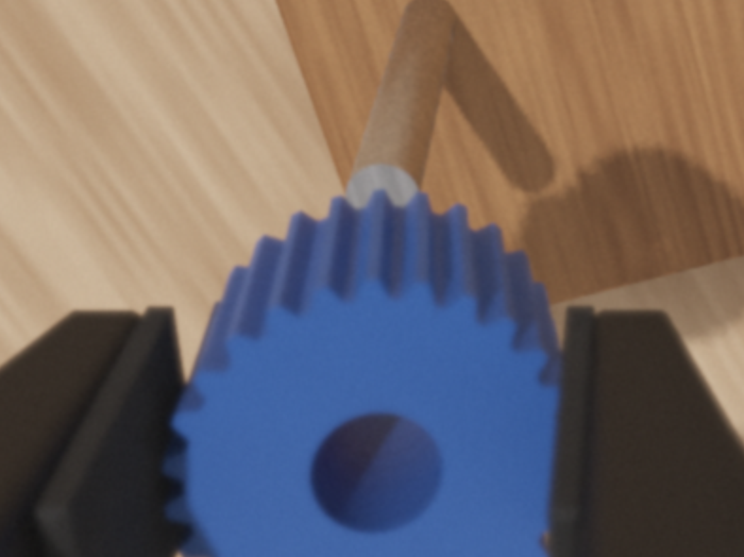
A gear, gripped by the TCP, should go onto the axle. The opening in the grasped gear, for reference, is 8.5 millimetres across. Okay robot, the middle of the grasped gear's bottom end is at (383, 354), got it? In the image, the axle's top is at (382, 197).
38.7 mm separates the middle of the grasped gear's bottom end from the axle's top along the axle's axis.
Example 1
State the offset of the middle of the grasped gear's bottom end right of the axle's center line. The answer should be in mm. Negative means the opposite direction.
3.3
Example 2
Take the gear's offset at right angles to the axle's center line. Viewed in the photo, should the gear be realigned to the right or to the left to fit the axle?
Left
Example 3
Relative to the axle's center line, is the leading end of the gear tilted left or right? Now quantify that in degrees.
Left, 4°
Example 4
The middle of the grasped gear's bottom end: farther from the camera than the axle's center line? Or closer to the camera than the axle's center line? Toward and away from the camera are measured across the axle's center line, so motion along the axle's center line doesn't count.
Closer
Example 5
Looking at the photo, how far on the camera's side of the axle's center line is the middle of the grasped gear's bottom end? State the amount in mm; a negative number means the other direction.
7.8
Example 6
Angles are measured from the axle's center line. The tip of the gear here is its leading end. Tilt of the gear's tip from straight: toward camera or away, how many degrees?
Away, 9°
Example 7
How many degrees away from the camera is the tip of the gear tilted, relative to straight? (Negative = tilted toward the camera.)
9°
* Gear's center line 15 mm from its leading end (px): (377, 457)
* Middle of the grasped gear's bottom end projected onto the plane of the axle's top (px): (429, 138)
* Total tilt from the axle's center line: 10°
